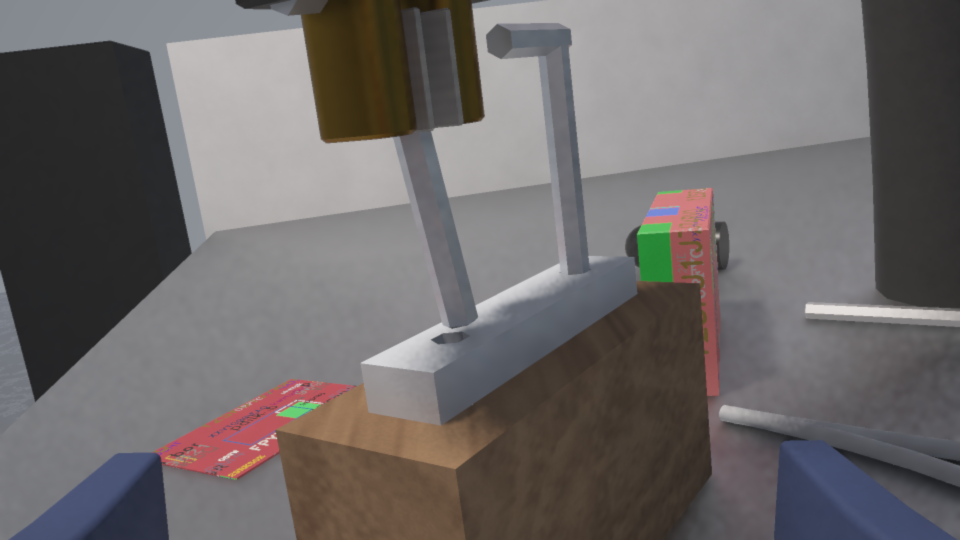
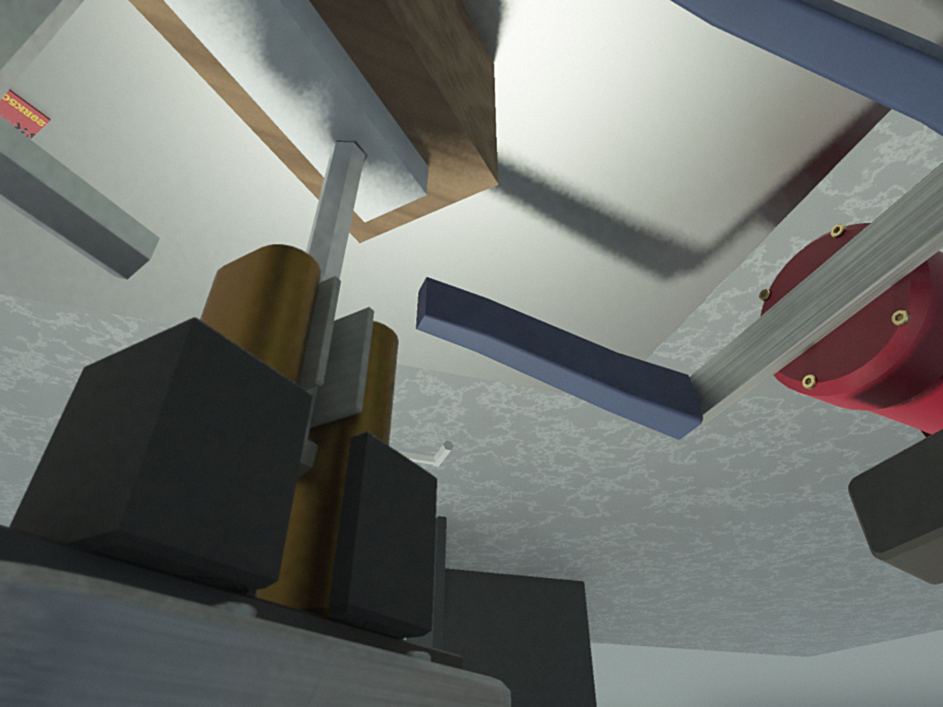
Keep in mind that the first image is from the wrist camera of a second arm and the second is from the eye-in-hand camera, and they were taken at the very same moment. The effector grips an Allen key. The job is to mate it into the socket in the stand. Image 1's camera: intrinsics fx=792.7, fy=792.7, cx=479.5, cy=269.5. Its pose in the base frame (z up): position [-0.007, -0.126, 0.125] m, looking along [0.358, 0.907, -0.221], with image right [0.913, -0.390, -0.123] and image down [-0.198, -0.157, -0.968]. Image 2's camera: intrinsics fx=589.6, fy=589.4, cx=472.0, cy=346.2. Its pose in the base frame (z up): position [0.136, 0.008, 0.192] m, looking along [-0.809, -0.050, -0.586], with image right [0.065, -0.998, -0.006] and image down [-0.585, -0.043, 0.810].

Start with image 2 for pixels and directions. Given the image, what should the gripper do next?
Swing the Allen key's back end 6.6 deg nearer to the camera, pivoting on its tip. Move the Allen key 2.8 mm further from the camera. Then slide it straight in.
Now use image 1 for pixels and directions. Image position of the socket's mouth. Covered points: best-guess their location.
(450, 337)
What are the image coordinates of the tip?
(460, 322)
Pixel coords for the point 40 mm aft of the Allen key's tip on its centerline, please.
(414, 145)
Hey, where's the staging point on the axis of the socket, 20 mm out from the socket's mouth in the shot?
(438, 249)
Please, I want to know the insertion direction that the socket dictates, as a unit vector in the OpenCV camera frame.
[0.12, 0.97, 0.22]
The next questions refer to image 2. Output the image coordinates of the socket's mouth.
(348, 154)
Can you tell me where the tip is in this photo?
(347, 152)
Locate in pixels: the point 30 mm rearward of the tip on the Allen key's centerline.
(324, 254)
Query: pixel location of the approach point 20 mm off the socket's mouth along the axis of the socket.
(337, 211)
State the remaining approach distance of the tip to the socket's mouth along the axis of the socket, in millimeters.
2.9 mm
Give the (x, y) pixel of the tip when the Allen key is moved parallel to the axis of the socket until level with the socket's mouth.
(349, 145)
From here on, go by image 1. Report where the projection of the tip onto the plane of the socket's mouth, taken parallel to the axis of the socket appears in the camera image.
(462, 335)
